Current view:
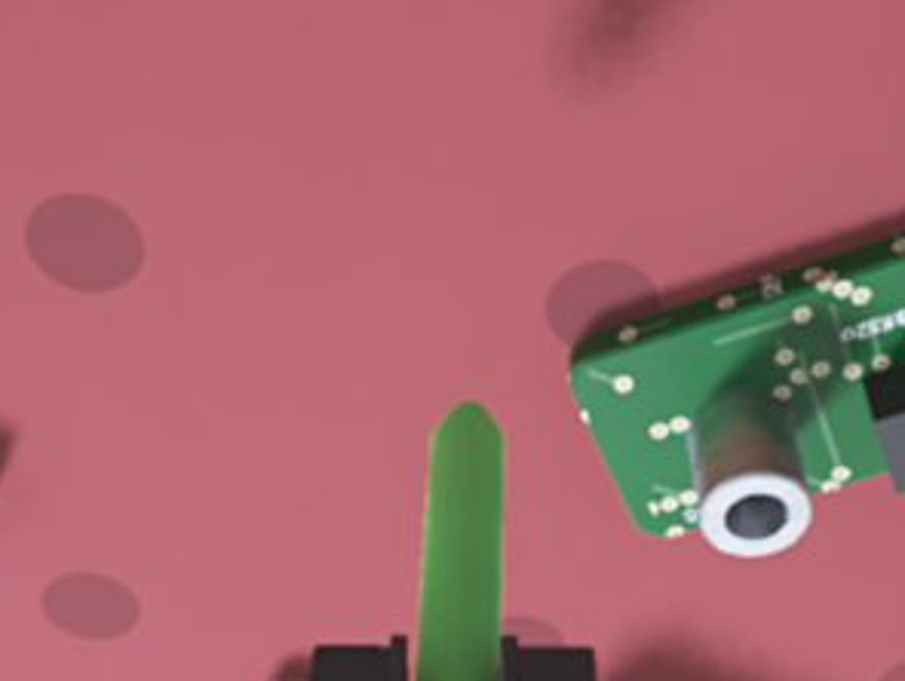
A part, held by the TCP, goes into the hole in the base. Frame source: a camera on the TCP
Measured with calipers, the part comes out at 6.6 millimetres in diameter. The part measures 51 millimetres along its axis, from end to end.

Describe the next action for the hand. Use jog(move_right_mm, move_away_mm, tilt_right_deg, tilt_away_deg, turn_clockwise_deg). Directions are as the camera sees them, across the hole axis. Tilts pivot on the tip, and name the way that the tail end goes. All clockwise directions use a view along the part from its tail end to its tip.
jog(26.3, 22.9, 1, 2, 0)
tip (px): [469, 416]
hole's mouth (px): [756, 517]
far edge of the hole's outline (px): [757, 541]
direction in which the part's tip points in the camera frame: [0.02, -0.67, 0.74]
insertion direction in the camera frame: [-0.01, -0.70, 0.72]
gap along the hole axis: 7.1 mm
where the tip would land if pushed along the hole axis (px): [469, 367]
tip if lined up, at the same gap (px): [765, 565]
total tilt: 3°
